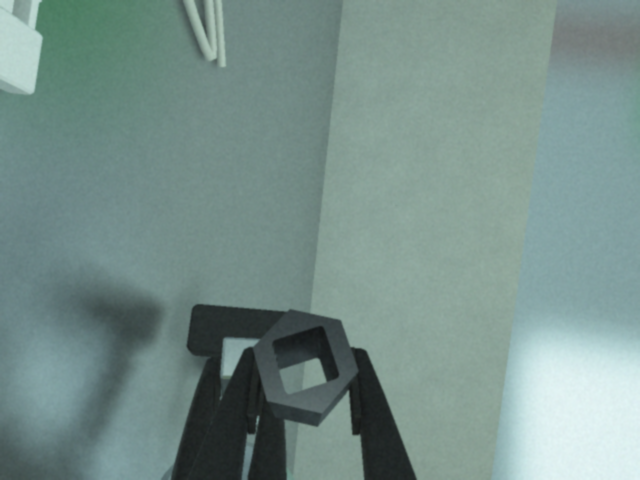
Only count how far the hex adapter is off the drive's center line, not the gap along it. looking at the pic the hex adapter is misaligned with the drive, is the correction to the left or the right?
to the left

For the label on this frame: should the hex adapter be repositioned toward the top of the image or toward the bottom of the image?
Top

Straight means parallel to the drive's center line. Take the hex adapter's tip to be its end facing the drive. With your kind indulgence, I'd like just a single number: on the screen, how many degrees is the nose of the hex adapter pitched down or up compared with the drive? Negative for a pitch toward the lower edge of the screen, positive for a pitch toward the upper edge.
+2°

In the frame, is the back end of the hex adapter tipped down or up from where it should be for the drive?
down

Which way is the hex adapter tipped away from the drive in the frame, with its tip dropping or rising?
rising

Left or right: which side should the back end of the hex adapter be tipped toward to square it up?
Right

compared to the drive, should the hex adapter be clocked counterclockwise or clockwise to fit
clockwise

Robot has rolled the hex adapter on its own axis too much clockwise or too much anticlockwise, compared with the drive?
anticlockwise
